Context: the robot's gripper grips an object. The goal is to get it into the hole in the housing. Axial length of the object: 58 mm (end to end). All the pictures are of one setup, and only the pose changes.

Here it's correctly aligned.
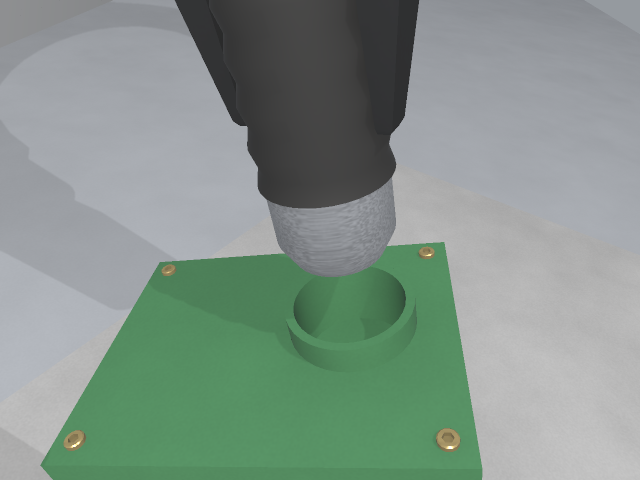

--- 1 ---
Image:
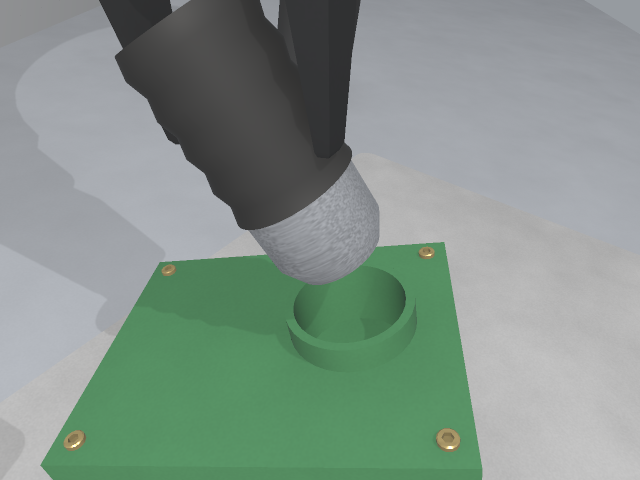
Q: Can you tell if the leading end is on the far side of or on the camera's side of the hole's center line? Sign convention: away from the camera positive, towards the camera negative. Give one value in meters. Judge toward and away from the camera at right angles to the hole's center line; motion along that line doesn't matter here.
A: -0.0001
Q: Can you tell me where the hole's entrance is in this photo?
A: (348, 300)

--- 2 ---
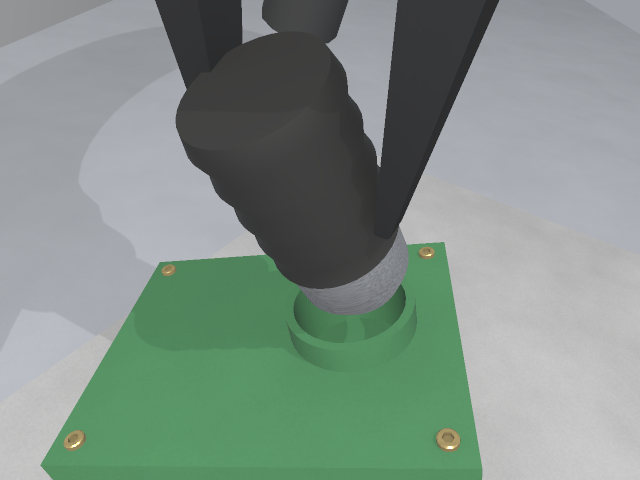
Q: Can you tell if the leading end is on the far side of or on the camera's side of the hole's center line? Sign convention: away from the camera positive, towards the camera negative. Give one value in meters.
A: 0.0018
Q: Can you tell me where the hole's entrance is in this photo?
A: (348, 300)

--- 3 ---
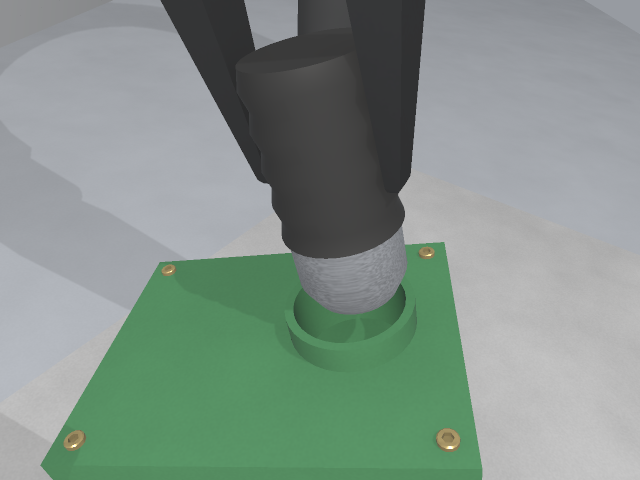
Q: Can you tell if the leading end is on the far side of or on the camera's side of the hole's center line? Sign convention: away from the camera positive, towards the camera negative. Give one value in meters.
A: 0.0038
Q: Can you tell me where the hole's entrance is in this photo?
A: (348, 300)
